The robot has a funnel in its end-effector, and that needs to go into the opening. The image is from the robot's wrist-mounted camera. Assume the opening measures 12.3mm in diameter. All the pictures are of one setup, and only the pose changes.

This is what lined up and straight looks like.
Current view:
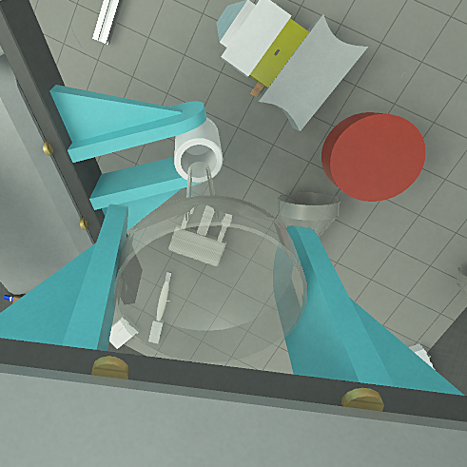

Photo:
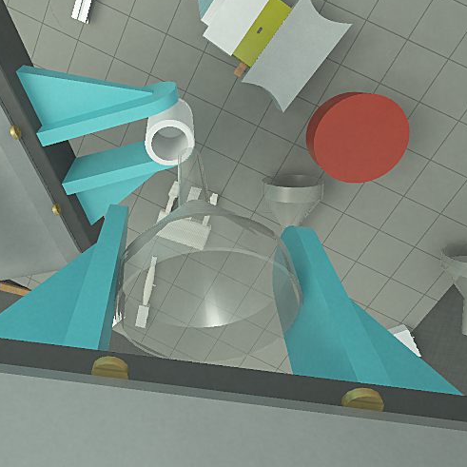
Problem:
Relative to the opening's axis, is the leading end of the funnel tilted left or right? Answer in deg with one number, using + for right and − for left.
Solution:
-2.2

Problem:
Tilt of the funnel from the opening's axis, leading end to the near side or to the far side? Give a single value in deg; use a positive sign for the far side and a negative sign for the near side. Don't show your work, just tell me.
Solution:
-6.2
